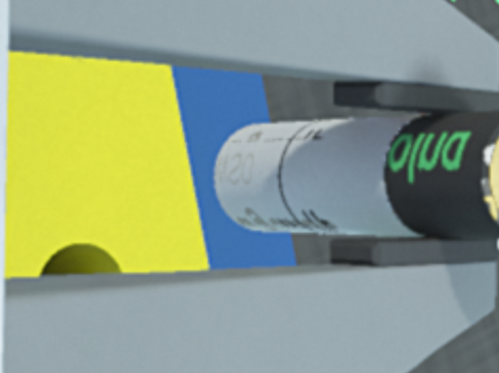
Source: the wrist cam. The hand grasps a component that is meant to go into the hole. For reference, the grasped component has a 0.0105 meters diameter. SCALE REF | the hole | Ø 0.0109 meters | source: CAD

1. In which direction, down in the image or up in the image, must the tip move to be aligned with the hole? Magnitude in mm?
Down, 12 mm
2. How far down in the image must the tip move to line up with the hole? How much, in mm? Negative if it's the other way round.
12
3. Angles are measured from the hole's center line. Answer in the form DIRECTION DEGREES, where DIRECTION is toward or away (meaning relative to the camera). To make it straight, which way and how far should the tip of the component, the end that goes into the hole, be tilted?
toward 2.9
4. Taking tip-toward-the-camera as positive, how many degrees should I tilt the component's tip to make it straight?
2.9 degrees
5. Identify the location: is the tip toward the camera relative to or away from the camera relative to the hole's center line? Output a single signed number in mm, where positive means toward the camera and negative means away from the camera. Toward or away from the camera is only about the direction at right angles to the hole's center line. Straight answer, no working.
-1
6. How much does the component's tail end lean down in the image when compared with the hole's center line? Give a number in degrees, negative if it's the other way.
1.4
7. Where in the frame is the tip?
(260, 177)
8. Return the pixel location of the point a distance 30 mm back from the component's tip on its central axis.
(436, 175)
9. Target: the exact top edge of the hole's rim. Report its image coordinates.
(81, 242)
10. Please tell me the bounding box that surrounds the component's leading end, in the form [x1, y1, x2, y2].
[214, 126, 304, 228]
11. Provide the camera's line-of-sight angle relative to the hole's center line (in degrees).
26.7°
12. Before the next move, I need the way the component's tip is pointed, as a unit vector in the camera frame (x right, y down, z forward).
[-0.63, -0.01, 0.77]
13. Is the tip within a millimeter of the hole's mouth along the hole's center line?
No
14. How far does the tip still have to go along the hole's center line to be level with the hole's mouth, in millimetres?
37 mm
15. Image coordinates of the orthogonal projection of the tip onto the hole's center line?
(256, 297)
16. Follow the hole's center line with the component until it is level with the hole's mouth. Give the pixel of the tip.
(86, 186)
